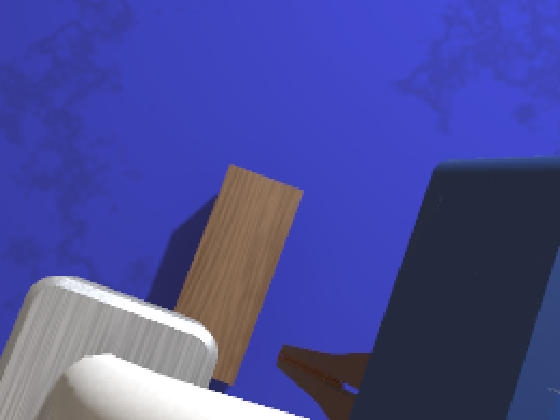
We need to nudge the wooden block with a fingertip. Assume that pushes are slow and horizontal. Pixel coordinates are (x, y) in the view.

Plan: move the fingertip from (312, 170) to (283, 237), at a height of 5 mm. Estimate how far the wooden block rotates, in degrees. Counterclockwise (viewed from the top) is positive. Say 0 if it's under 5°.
-8
